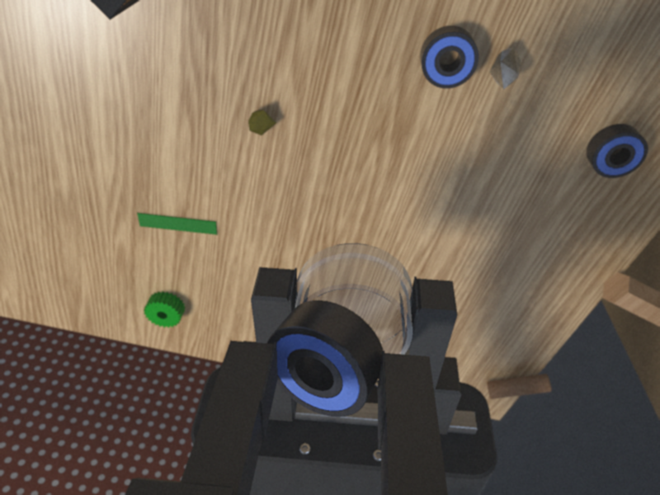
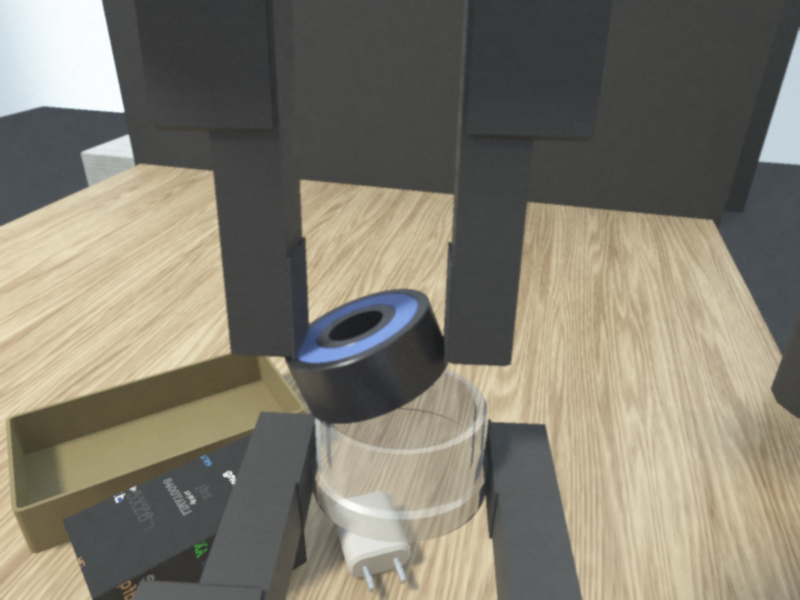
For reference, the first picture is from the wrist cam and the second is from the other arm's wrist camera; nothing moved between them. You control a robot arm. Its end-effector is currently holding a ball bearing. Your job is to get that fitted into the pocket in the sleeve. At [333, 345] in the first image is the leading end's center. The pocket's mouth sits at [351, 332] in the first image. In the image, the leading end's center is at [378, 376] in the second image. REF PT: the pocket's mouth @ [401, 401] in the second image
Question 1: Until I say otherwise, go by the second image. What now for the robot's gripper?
Tilt the ball bearing's back end 22° to the right, pivoting on its leading end. Shift the ball bearing 6 mm to the right. Then push it straight in.
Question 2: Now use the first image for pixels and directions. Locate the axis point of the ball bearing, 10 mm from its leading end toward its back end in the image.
[320, 364]
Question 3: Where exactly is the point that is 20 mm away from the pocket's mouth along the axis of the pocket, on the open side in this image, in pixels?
[349, 375]
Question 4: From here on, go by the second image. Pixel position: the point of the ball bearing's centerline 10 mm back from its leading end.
[362, 341]
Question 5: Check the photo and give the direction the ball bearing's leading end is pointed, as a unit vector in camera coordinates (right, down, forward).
[0.35, 0.87, 0.35]
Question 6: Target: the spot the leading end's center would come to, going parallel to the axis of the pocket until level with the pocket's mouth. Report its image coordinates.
[378, 400]
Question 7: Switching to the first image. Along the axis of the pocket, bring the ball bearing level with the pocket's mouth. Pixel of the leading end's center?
[335, 331]
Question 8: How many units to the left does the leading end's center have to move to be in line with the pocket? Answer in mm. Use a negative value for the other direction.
-6
